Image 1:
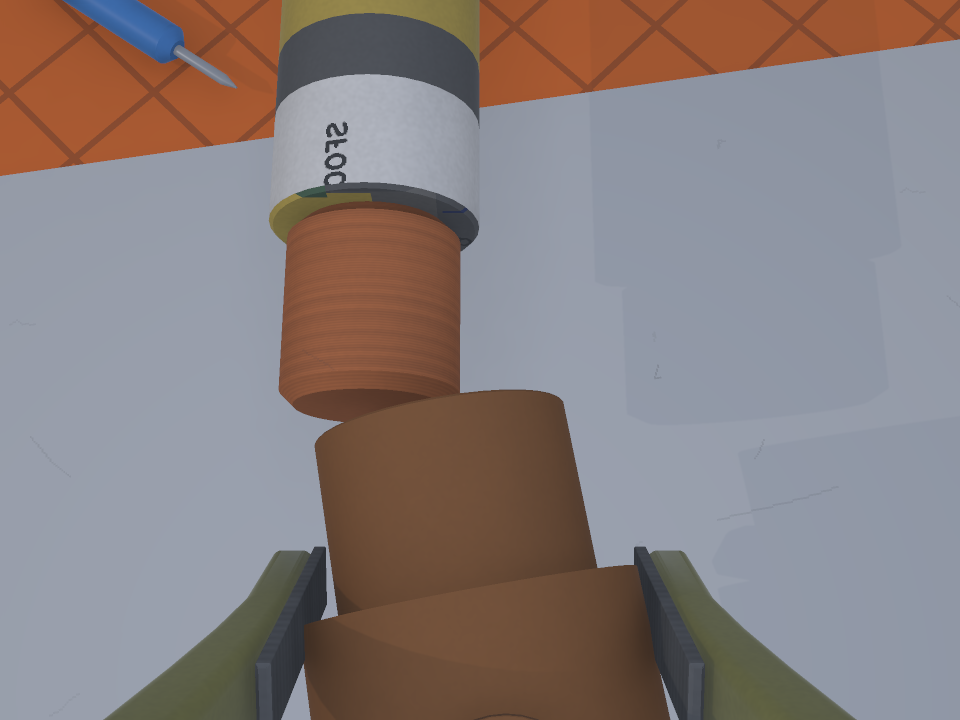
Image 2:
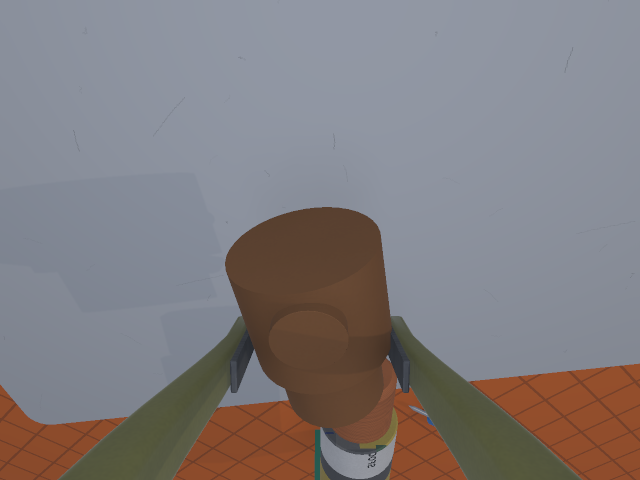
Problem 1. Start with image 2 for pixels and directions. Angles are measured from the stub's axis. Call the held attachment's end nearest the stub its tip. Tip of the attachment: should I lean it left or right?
Left.
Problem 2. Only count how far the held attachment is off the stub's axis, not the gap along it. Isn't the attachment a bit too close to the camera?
Yes
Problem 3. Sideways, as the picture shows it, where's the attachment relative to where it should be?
Too far left
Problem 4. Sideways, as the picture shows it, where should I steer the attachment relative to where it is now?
Further right
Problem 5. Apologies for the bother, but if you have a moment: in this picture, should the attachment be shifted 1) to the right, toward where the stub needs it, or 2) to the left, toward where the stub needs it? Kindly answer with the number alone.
1
